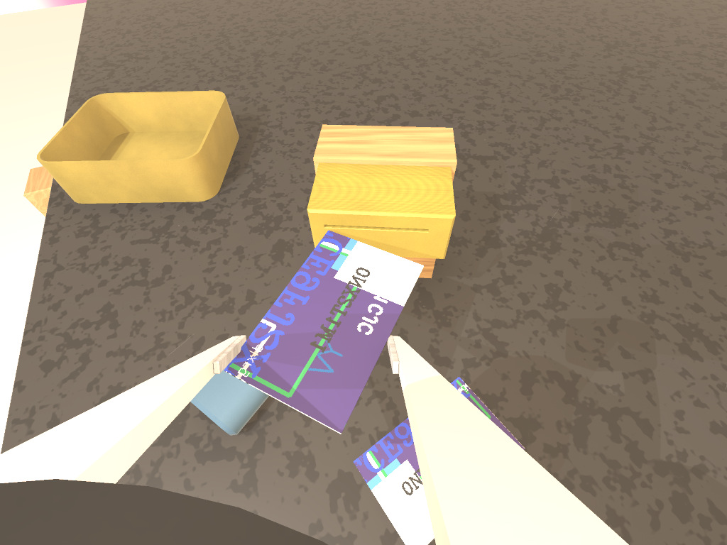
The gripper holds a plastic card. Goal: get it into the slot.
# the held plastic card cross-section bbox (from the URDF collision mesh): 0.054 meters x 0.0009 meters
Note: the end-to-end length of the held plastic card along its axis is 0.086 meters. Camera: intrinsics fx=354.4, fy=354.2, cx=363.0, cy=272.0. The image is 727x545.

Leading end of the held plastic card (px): [374, 247]
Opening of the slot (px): [375, 228]
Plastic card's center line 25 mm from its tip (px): [352, 283]
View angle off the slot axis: 46°
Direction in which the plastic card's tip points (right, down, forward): [0.44, -0.73, 0.52]
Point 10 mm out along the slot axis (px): [374, 242]
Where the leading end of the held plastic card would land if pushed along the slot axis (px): [375, 231]

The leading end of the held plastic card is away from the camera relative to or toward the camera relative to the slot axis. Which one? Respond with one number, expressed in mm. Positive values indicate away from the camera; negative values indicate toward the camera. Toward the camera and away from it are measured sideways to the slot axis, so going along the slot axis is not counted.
2

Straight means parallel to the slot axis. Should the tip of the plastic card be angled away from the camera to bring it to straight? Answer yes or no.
yes

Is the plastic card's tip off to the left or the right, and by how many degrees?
The right, 21°

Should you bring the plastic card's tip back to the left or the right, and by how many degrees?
The left, 21°
